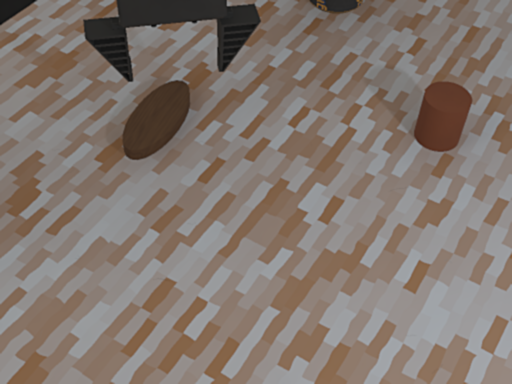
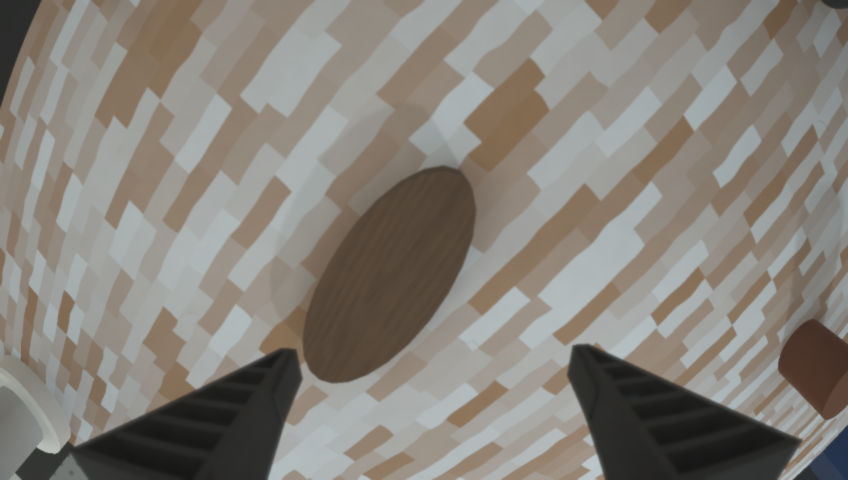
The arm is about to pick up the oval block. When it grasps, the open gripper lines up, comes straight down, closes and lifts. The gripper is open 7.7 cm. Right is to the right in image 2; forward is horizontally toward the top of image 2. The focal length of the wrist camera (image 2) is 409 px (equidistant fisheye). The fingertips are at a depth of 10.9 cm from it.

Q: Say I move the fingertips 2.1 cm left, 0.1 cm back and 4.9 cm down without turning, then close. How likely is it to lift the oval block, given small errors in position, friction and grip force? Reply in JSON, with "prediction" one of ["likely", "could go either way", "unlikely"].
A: {"prediction": "could go either way"}
